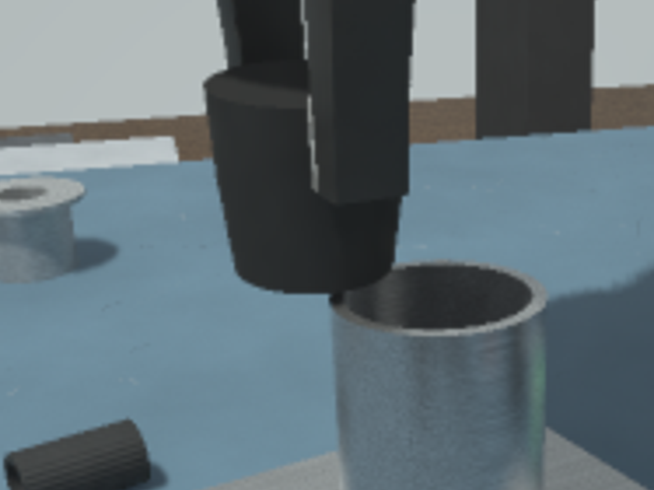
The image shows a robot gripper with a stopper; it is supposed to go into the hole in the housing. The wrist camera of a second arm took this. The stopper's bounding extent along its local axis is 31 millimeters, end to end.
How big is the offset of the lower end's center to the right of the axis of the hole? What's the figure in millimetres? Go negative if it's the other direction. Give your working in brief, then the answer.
Lower end at [314, 263], hole at [438, 294]
Gap along the axis ≈ 3.3 mm
Pushed straight in, it lands at [315, 281]
Its miss has a component of 122.0 px left
Scale that way ≈ 5.88 px/mm
Offset = 122.0 / 5.88 = 20.7 mm
Answer: -20.7

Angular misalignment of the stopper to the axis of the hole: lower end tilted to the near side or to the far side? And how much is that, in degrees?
3 degrees to the far side

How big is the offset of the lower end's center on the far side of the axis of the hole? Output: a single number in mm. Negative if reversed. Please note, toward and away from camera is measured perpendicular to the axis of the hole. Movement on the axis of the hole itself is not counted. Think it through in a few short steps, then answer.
Lower end at [314, 263], hole at [438, 294]
Gap along the axis ≈ 3.3 mm
Pushed straight in, it lands at [315, 281]
Its miss has a component of 17.4 px to the far side
Scale that way ≈ 2.0 px/mm
Offset = 17.4 / 2.0 = 8.7 mm
Answer: 8.7

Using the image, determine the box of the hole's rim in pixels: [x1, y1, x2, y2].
[344, 264, 532, 330]

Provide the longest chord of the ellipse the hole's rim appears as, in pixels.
189

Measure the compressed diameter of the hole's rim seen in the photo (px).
65

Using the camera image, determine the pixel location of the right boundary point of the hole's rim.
[532, 291]

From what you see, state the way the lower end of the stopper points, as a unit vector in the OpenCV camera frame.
[-0.01, 0.89, 0.46]

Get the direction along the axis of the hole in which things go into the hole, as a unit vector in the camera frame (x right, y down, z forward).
[0.02, 0.91, 0.42]

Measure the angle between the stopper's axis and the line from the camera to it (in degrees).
69

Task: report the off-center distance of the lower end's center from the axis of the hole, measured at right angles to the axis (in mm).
22.5
